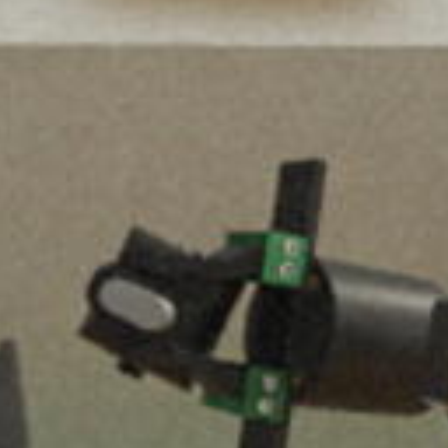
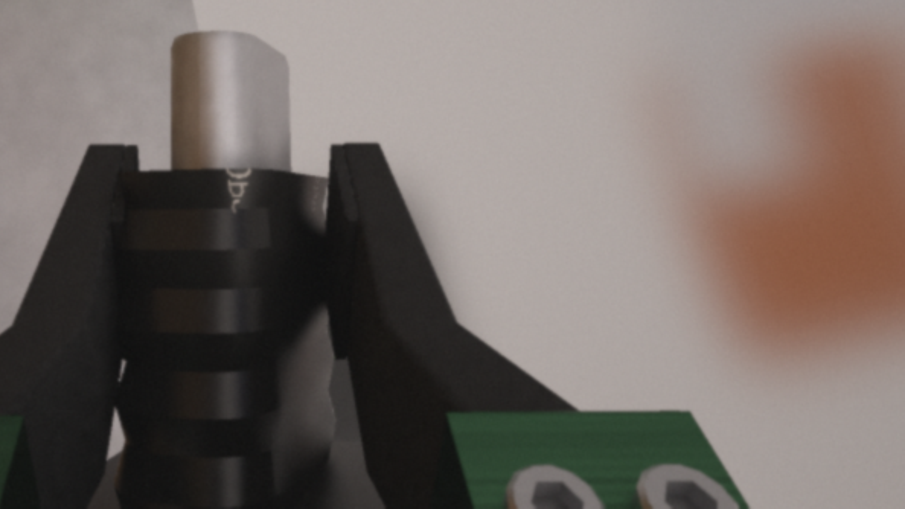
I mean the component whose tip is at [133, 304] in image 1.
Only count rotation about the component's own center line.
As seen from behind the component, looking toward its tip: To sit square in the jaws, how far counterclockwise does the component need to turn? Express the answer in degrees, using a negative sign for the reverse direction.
-18.8
